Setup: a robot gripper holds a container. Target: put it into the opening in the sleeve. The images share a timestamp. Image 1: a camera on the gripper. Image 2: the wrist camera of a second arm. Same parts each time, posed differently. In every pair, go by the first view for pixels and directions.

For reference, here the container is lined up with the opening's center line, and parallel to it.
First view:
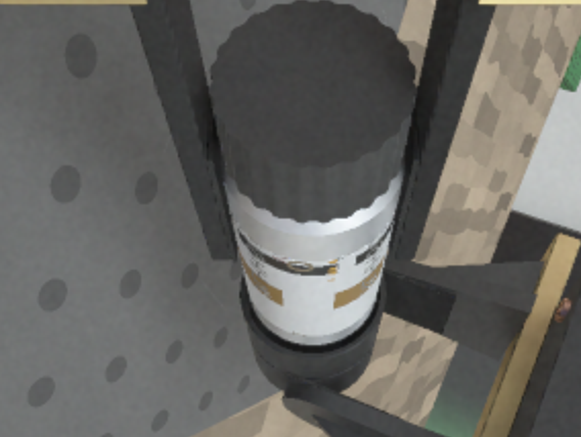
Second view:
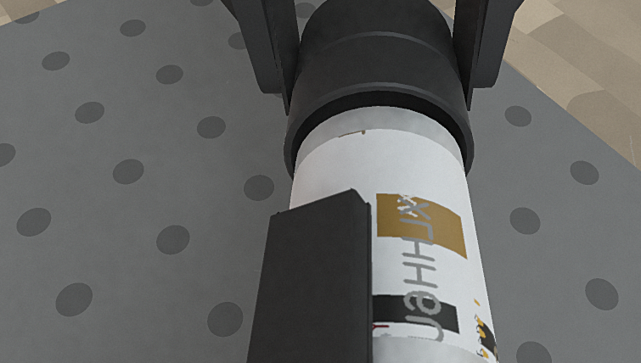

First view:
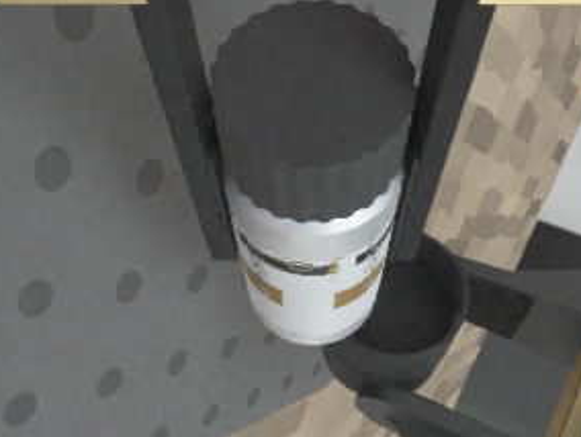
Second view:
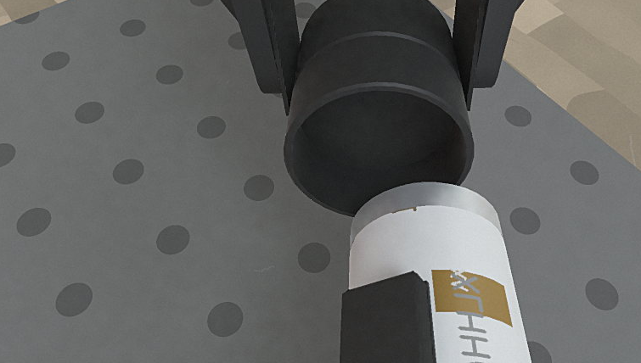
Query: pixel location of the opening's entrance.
(396, 290)
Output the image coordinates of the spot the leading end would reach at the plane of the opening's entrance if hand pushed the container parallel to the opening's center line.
(312, 290)
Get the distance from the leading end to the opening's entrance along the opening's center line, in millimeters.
0.7

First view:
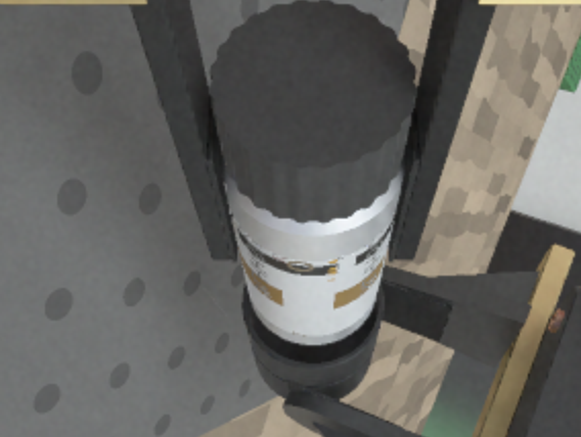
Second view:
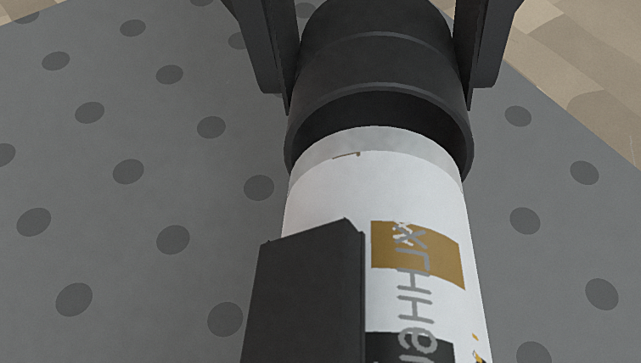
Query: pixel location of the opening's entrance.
(313, 300)
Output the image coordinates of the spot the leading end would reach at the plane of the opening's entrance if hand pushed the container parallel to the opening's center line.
(312, 297)
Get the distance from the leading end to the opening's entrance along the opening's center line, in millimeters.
4.3
